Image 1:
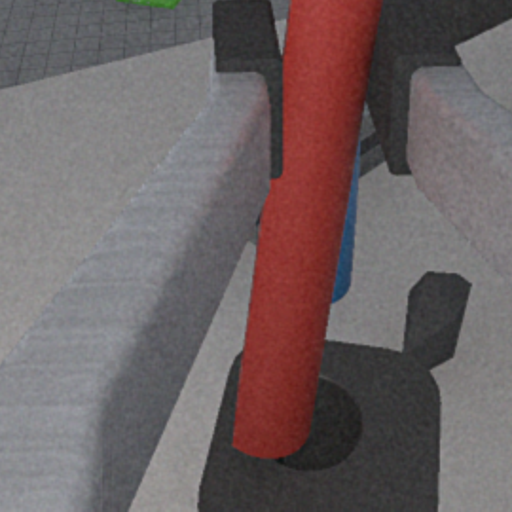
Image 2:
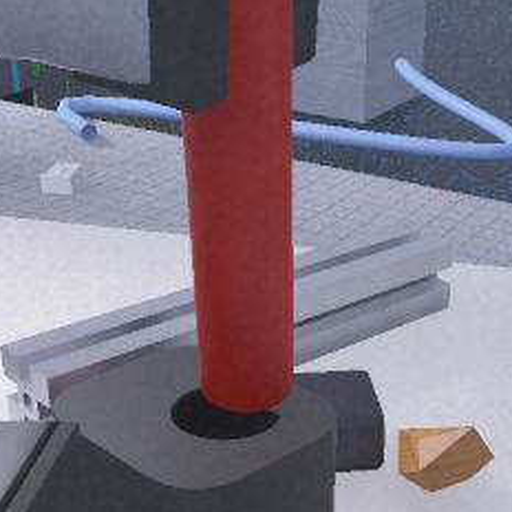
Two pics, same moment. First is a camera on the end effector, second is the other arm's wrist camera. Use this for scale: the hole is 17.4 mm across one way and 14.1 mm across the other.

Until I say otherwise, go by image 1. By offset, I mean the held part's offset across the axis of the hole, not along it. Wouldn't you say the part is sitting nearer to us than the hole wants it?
Yes
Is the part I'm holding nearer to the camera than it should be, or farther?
It's nearer than it should be.
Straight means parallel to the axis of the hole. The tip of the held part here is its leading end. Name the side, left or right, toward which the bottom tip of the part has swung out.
left
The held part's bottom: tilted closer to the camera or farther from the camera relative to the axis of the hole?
closer
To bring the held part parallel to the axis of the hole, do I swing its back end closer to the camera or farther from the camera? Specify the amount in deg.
closer, 6 degrees
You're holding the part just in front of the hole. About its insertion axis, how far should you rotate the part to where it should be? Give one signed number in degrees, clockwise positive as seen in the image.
+8°
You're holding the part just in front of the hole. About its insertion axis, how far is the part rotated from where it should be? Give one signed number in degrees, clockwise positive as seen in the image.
-8°
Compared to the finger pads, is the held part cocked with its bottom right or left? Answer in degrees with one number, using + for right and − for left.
-7
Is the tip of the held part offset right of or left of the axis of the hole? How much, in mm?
left, 7.0 mm
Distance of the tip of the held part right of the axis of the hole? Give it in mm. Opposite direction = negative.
-7.0
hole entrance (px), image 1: [306, 419]
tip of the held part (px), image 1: [262, 417]
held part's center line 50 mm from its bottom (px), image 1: [302, 147]
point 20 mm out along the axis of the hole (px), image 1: [303, 329]
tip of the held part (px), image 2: [247, 382]
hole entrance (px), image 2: [226, 410]
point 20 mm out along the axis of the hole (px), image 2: [223, 297]
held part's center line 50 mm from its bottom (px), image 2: [236, 100]
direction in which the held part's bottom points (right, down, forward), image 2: [-0.05, 0.76, 0.65]
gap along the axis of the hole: 1.8 mm
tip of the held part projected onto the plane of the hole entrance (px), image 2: [247, 391]
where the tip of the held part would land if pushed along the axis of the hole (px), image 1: [263, 425]
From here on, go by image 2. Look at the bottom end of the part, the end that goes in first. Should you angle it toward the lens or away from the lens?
toward
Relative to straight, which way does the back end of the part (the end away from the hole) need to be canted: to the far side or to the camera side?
Far side
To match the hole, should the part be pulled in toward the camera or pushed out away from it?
Pulled in
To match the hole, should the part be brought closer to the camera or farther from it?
Closer
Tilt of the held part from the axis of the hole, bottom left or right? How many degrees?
right, 1 degree
